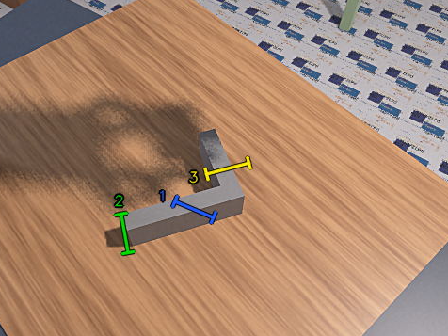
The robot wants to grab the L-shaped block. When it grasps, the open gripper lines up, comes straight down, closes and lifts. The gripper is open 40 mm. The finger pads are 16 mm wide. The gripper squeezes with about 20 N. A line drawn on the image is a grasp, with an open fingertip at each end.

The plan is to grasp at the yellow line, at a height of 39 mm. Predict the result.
The fingers miss it, and close on air.
